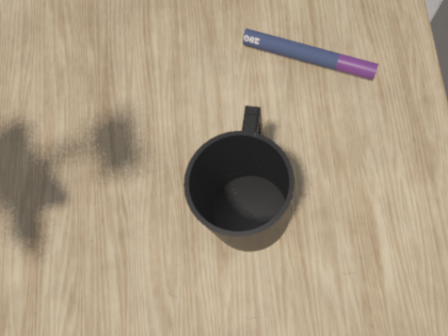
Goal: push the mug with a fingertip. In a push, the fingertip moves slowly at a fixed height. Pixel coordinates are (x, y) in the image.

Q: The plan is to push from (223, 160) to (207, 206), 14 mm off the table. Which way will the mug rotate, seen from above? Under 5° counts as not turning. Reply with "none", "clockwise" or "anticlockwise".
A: anticlockwise
